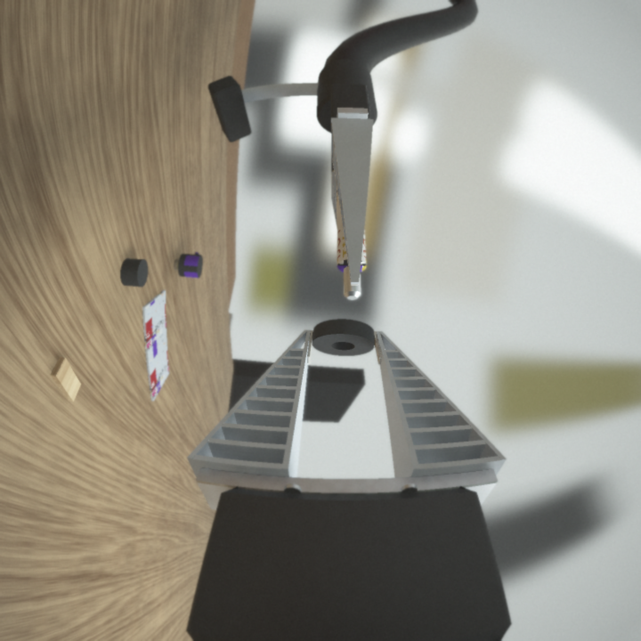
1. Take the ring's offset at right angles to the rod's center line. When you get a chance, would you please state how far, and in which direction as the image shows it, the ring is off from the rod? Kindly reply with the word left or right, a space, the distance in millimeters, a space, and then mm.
left 5.1 mm

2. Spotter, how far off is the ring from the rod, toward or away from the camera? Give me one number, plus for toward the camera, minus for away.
-2.8 mm

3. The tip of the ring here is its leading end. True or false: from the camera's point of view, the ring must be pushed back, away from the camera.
False

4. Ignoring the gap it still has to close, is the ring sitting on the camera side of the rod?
No

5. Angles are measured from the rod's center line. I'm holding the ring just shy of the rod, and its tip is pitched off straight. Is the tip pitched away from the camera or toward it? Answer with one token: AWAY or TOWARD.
AWAY

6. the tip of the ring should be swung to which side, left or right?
left
